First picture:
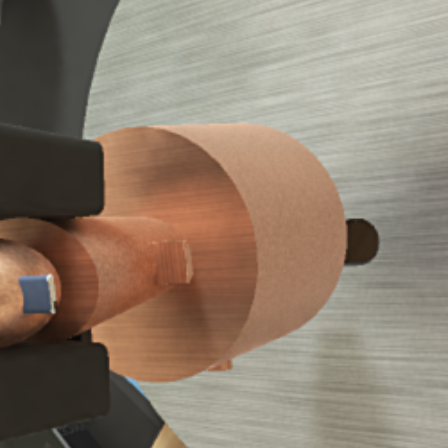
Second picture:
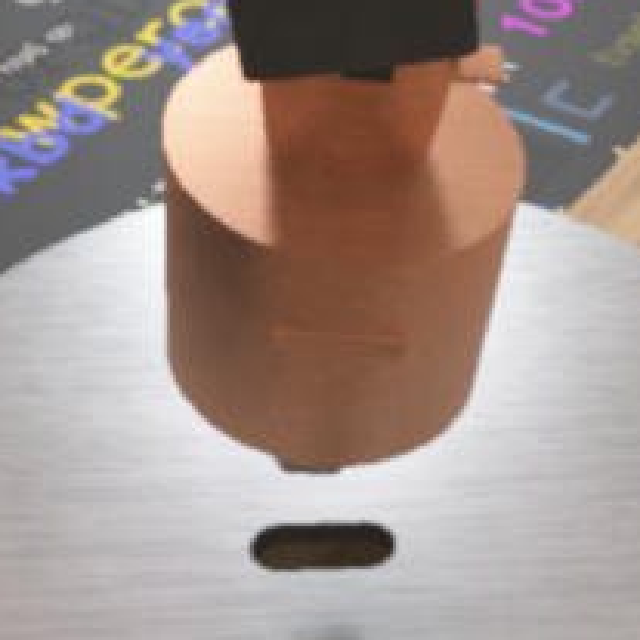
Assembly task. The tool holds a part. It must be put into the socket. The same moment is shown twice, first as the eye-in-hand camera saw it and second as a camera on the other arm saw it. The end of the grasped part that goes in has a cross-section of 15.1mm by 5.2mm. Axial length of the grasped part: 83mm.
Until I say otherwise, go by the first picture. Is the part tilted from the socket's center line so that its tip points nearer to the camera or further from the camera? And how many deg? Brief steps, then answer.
If it were straight, the part would be seen about 33° from end-on
It's seen about 26° from end-on
Its rear end leans 33 - 26 = 7° nearer to the camera, so its tip points further from the camera
Final answer: 7° further
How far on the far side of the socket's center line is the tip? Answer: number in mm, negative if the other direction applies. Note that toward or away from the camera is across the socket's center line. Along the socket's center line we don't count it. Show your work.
The first picture: tip at [294, 221], socket at [331, 243]
The second picture: tip at [309, 466], socket at [322, 546]
Let g be the gap along the axis, d the offset away from the first picture's camera, and s the offset downward in the first picture
s ≈ -4.2 mm
In the first picture it looks 5.7 mm out along the axis: 0.52 g + 0.86 d + 0.02 s = 5.7
In the second picture it looks 9.5 mm out along the axis: 0.67 g + 0.03 d - 0.74 s = 9.5
Solving: g = 9.5 mm, d = 1.0 mm
Final answer: 1.0
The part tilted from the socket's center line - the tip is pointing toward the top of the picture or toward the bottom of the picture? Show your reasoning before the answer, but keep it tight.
Tip at [294, 221]
50 mm back along its center line: [121, 261]
If it were straight, that would be at [78, 234]
The difference has a component of 29.7 px toward the bottom of the picture
At about 7.77 px/mm, that's 29.7 / 7.77 = 3.8 mm
Its rear end leans asin(3.8 / 50) = 4° that way, so its tip points toward the top of the picture
Final answer: up
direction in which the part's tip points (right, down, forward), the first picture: [0.64, -0.15, 0.76]
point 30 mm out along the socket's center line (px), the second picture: [307, 356]
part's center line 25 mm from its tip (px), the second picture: [328, 309]
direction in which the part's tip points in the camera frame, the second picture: [-0.15, 0.53, 0.83]
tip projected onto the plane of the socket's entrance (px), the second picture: [314, 521]
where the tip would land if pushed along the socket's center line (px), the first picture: [324, 220]
